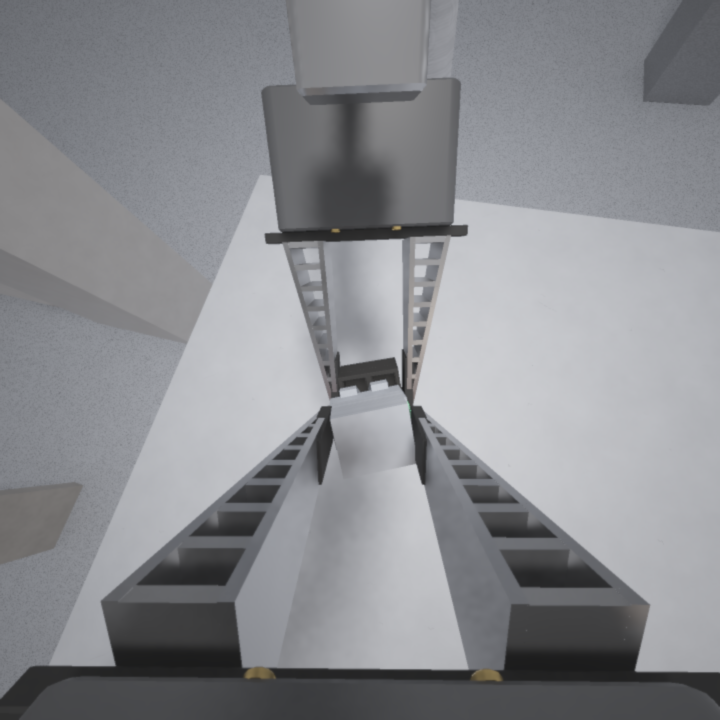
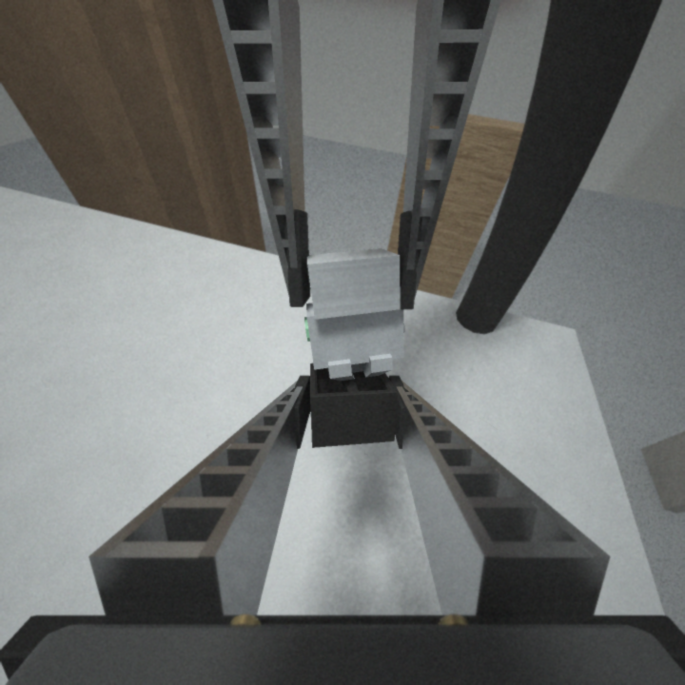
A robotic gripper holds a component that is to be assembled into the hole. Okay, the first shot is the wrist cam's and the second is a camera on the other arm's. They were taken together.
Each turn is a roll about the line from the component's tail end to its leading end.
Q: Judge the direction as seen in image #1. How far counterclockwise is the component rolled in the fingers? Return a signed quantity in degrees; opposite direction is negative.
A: 10

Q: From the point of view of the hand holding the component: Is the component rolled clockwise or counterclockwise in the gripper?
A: counterclockwise

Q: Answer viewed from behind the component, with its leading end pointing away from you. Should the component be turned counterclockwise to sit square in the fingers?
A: no

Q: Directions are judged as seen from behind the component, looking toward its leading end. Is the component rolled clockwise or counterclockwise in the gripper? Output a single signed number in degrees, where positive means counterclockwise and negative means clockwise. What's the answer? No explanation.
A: 10
